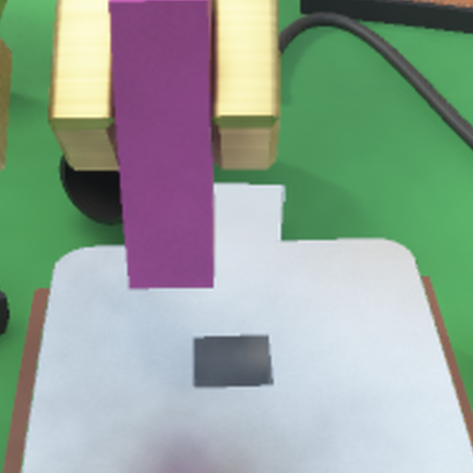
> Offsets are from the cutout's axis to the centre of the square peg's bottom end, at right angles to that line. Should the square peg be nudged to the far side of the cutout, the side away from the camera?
Yes
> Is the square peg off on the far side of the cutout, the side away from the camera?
No
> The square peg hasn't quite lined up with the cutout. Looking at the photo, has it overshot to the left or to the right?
It has overshot to the left.
